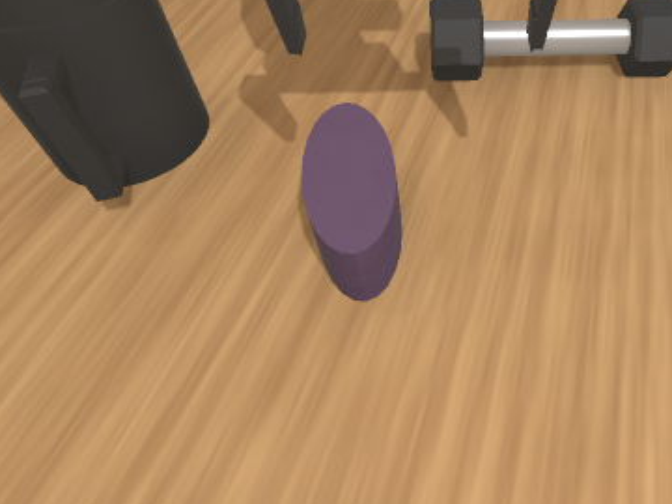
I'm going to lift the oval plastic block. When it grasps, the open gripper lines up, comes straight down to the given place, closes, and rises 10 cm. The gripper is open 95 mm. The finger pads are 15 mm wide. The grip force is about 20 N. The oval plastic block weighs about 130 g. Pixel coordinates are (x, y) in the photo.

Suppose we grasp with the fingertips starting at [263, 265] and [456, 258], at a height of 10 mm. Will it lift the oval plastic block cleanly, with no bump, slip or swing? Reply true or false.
true
